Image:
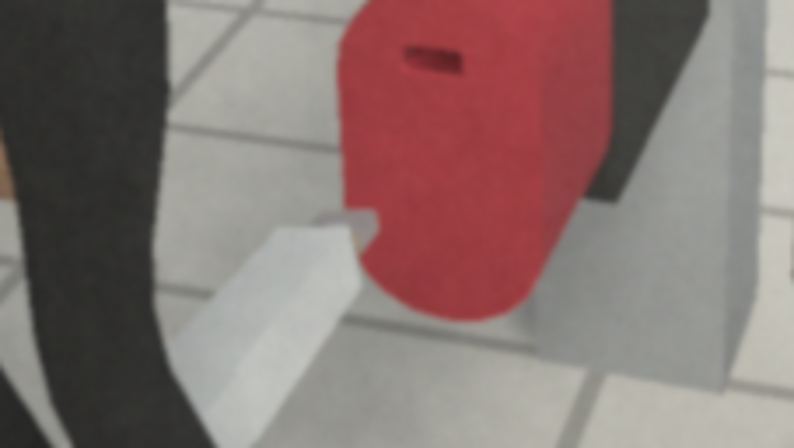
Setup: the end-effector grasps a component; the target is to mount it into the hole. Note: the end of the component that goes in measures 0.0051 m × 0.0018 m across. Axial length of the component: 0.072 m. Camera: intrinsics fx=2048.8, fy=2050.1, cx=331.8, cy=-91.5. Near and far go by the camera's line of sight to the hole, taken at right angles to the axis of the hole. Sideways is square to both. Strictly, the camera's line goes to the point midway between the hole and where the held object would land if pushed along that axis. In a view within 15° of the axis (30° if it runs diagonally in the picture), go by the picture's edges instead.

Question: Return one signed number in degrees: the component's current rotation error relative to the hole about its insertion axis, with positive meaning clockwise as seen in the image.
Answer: -11
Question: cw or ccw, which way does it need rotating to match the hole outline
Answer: cw
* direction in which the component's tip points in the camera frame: [0.36, -0.31, 0.88]
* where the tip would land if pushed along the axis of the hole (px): (453,72)
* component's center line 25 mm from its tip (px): (230,368)
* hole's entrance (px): (432,62)
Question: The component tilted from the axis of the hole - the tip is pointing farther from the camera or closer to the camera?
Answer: farther
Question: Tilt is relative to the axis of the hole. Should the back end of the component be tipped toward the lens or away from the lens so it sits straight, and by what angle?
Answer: Away from the lens, 4°
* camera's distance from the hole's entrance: 19.8 cm
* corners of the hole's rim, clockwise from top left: (403,46), (460,54), (461,77), (404,70)
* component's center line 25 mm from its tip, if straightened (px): (229,392)
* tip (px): (349,220)
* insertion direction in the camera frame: [0.37, -0.39, 0.84]
